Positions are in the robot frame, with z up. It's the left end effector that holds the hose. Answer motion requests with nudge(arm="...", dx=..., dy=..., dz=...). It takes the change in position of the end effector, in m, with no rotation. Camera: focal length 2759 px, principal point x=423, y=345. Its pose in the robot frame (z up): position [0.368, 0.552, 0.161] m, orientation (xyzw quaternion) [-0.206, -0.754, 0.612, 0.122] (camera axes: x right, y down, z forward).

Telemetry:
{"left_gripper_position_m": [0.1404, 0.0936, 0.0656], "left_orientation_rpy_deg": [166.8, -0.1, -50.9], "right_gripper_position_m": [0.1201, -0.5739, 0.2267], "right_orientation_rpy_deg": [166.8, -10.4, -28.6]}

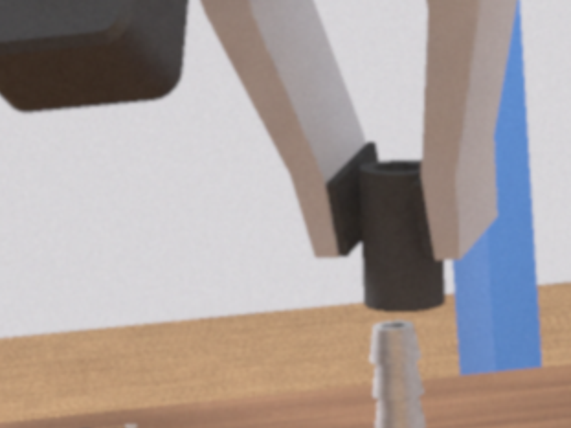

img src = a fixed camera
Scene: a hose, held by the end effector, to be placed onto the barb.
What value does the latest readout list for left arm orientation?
[166.8, -0.1, -50.9]
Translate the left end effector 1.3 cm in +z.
nudge(arm="left", dx=0.0000, dy=0.0000, dz=0.0130)
